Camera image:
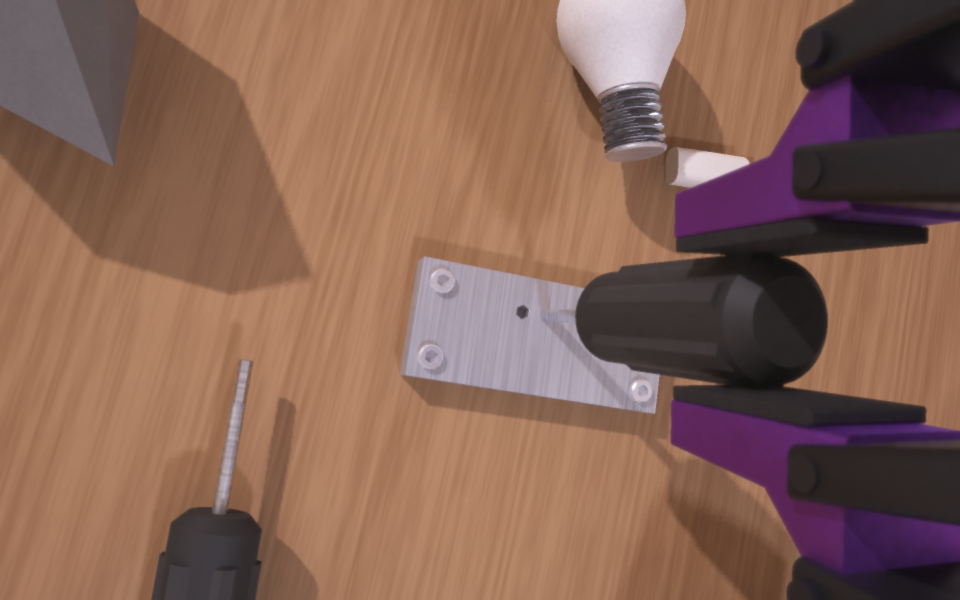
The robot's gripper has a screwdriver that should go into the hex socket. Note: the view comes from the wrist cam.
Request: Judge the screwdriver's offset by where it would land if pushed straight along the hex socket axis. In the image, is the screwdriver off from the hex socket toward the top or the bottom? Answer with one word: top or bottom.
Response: bottom

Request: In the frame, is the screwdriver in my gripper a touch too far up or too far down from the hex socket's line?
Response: down

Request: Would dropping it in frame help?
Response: No

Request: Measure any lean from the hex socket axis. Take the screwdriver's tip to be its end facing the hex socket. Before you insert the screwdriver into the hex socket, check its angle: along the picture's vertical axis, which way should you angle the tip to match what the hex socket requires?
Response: Down

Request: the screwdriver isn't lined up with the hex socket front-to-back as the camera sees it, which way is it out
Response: back, away from the camera

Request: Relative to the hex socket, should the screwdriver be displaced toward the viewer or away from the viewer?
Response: Toward the viewer

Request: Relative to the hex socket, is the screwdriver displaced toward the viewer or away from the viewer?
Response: Away from the viewer

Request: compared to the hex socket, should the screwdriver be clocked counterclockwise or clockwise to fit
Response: clockwise

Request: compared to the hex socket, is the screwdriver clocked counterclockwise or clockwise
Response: counterclockwise
